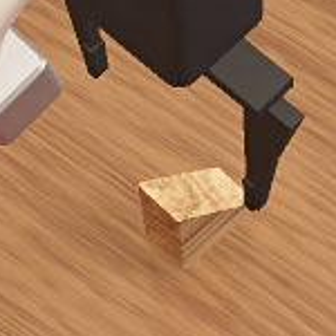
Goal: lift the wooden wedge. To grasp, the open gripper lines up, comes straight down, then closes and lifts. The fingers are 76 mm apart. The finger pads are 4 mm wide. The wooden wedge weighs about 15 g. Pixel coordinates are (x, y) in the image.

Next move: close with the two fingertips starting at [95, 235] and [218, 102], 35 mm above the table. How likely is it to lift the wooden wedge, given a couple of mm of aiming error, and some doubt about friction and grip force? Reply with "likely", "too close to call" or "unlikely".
unlikely
